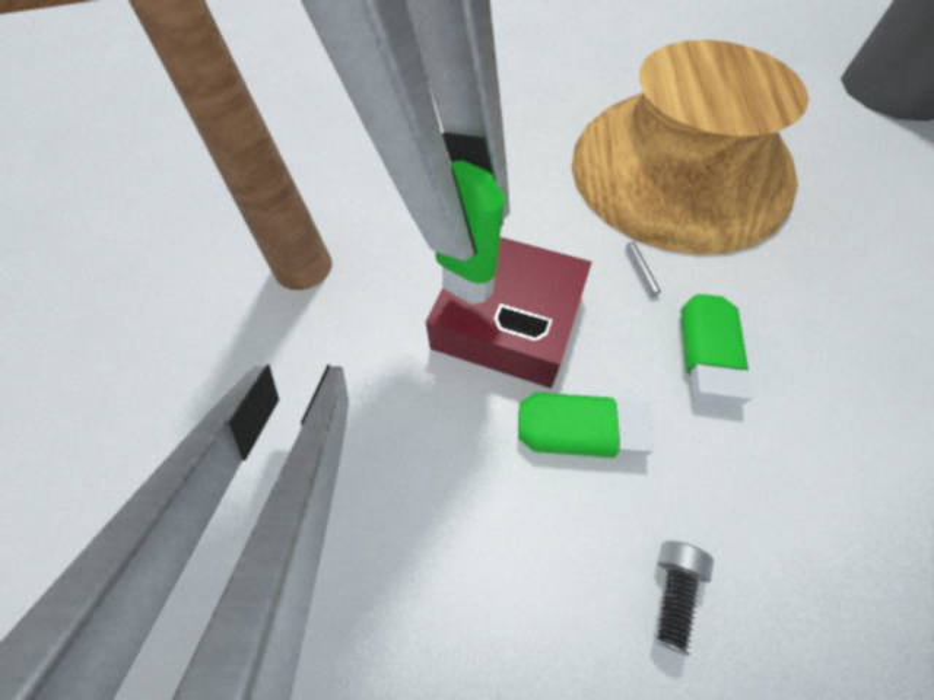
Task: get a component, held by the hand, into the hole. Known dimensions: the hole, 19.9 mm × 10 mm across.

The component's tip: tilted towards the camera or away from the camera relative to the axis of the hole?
Towards
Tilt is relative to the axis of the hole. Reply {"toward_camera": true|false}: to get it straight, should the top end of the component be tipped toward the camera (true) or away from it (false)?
{"toward_camera": true}
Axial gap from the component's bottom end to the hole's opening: 11.7 mm
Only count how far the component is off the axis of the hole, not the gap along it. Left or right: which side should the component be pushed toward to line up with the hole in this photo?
right
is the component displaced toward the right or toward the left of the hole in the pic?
toward the left
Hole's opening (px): [521, 323]
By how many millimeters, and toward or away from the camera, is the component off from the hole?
5.8 mm away from the camera.
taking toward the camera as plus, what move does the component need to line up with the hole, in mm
+5.8 mm
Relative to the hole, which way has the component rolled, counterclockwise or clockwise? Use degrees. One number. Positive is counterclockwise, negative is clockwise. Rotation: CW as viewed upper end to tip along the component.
-15
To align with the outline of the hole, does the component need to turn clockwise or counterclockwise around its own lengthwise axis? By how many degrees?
15° counterclockwise
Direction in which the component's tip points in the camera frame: [-0.04, 0.58, 0.81]
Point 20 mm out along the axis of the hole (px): [527, 292]
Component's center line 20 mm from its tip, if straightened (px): [463, 252]
